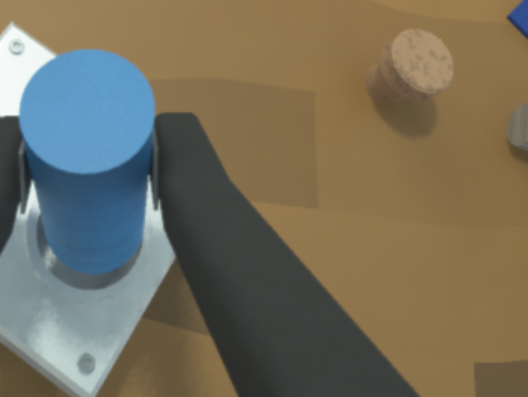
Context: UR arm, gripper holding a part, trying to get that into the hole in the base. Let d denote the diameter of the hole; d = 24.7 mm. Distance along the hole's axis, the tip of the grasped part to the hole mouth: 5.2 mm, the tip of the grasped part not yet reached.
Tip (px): [94, 221]
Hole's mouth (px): [90, 231]
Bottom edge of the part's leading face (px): [93, 274]
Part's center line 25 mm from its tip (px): [91, 179]
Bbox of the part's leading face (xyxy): [44, 173, 144, 273]
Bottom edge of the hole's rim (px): [89, 290]
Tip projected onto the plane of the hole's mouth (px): [90, 225]
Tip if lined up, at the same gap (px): [94, 227]
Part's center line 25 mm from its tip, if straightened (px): [117, 200]
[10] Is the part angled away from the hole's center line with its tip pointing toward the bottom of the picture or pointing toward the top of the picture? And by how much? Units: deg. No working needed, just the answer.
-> 9 degrees down
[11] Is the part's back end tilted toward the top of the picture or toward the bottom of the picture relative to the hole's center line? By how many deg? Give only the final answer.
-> 9 degrees up
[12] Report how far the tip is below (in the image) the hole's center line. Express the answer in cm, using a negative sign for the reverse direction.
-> -0.13
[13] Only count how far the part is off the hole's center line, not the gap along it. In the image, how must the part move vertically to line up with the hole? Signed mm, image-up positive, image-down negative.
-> -1.3 mm
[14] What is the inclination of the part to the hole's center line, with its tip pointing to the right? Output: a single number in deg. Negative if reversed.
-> 11
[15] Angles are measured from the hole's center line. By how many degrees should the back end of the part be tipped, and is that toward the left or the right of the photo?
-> 11°, toward the right.
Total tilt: 15 degrees
